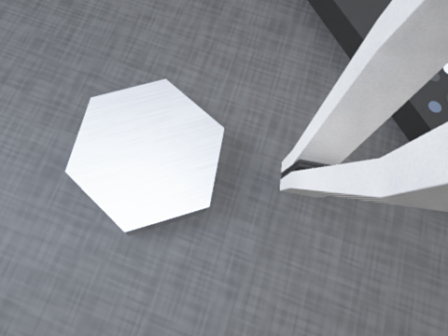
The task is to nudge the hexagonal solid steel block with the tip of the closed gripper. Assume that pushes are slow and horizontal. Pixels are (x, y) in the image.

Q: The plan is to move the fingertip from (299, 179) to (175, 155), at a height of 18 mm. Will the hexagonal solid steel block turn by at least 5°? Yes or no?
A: No
